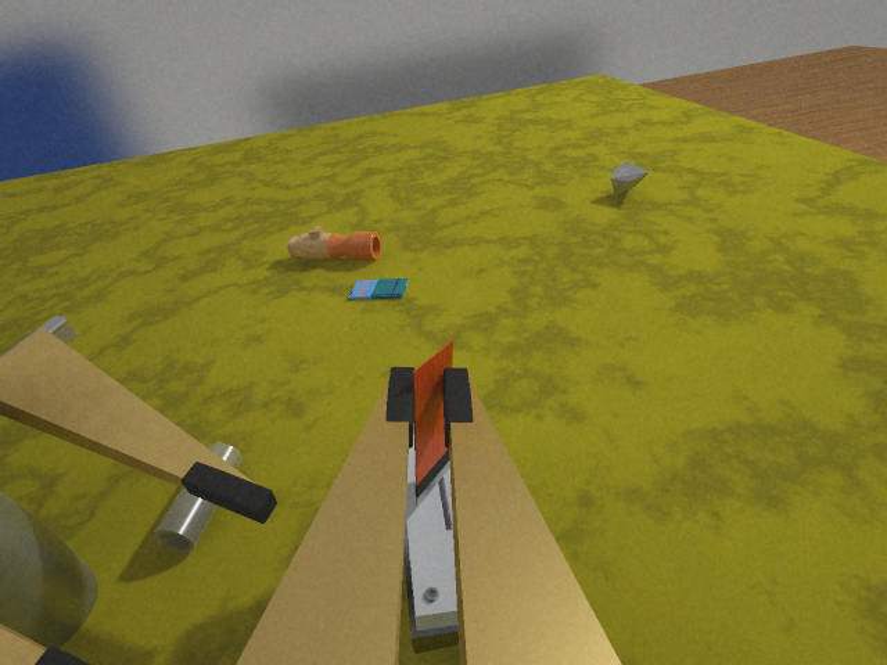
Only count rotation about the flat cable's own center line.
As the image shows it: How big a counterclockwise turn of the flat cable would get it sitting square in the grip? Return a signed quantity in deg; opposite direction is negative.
32
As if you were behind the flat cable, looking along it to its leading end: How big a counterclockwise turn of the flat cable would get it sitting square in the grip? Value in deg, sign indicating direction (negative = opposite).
32
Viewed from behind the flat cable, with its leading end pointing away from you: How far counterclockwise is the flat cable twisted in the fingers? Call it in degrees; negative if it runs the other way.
-32
